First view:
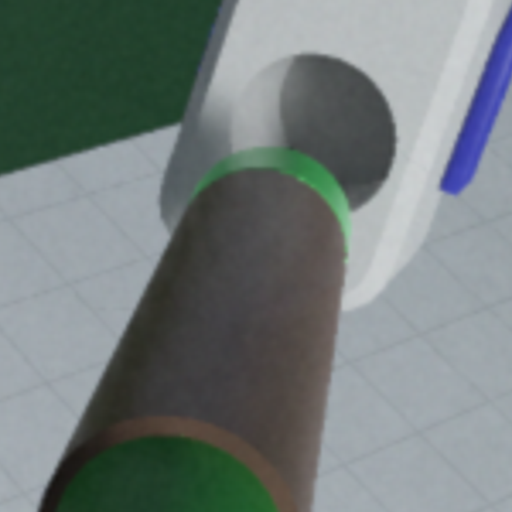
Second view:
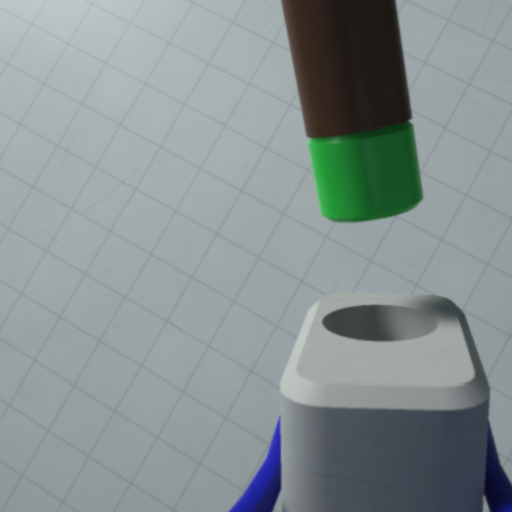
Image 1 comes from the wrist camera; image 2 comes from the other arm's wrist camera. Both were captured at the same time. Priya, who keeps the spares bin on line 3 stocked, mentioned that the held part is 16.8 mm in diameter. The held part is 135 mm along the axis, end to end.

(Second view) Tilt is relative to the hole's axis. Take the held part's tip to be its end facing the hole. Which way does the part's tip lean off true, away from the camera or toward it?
Away
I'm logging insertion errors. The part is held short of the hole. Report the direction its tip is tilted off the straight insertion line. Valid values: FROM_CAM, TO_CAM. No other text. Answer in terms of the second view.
FROM_CAM
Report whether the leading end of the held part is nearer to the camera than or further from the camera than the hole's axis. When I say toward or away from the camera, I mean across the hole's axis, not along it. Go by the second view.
further
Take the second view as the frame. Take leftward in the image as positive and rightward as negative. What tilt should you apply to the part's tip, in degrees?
10°
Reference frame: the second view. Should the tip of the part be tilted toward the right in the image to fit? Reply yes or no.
no
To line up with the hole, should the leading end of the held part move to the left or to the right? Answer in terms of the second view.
right
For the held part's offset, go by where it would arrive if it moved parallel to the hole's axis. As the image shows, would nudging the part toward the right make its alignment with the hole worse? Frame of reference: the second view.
No
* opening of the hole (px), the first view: [312, 137]
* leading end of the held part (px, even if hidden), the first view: [269, 225]
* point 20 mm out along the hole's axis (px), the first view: [266, 169]
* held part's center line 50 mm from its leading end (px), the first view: [229, 353]
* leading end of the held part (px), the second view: [373, 210]
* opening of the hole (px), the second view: [380, 321]
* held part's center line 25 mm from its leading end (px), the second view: [346, 51]
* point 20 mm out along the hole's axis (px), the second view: [382, 197]
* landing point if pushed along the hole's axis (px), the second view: [371, 310]
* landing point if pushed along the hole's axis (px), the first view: [307, 194]
